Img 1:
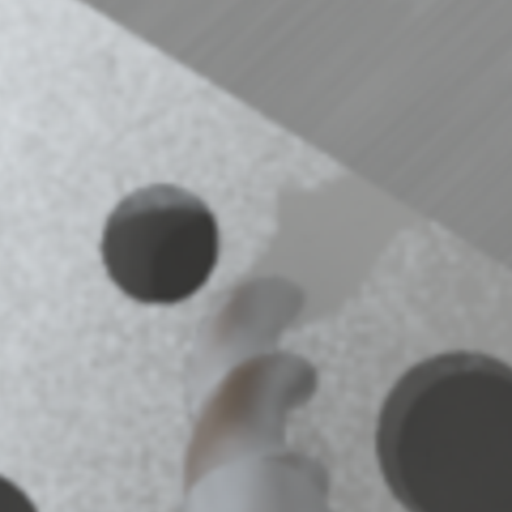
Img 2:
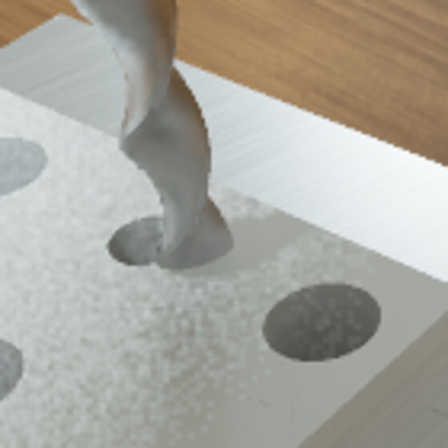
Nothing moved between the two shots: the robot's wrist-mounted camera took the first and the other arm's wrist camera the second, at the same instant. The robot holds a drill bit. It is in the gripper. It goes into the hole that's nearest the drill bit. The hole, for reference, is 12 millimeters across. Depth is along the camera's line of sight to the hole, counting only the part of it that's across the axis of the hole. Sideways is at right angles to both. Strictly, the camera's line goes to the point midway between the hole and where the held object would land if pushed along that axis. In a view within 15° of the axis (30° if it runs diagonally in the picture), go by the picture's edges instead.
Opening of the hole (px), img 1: (160, 244)
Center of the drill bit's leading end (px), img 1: (250, 316)
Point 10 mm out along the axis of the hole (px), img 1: (143, 231)
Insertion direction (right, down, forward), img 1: [0.13, 0.32, 0.94]
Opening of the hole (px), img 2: (148, 240)
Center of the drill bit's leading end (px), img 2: (194, 252)
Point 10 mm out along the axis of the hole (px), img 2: (132, 187)
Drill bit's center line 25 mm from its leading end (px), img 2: (167, 152)
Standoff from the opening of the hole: 4 mm
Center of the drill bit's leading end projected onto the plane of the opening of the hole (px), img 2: (200, 271)
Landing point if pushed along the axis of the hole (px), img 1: (255, 319)
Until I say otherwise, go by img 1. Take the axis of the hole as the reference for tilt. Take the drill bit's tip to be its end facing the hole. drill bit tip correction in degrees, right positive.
7.0
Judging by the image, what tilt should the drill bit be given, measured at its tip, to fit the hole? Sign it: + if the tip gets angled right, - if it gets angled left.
7.0°
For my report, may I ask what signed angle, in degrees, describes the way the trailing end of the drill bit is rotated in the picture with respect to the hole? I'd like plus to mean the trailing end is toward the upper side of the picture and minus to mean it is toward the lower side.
-17.9°
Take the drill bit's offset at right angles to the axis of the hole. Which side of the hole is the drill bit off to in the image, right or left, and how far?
Right, 9 mm
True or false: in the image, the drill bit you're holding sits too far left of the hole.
False
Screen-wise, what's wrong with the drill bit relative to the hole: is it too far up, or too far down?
It's too far down on the screen.
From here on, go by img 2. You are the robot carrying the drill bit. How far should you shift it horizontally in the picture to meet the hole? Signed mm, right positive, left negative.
-6 mm
